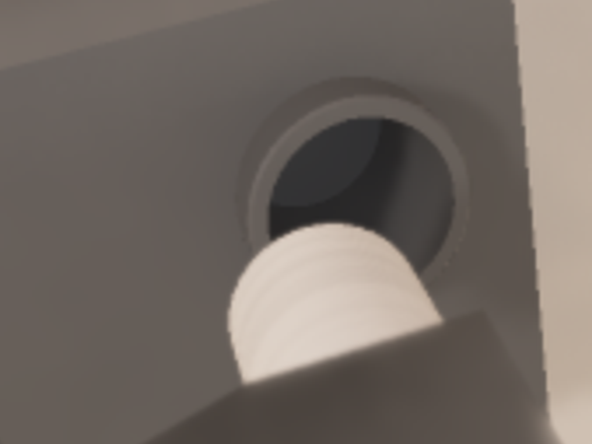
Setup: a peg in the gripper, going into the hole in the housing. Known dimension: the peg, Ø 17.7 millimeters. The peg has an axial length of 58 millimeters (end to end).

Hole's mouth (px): (362, 213)
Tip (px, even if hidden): (321, 308)
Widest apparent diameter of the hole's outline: 196 px
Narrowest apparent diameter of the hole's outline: 174 px
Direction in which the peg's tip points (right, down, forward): [-0.17, -0.55, 0.82]
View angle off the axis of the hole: 26°
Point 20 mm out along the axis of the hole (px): (418, 292)
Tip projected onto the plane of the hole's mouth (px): (279, 232)
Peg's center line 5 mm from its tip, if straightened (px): (335, 331)
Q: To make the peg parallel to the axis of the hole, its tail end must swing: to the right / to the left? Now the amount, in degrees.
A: Right, 3°
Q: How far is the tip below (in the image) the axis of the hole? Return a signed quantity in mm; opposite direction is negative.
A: 1.3
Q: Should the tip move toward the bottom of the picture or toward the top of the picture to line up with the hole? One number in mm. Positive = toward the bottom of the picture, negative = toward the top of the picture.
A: -1.3
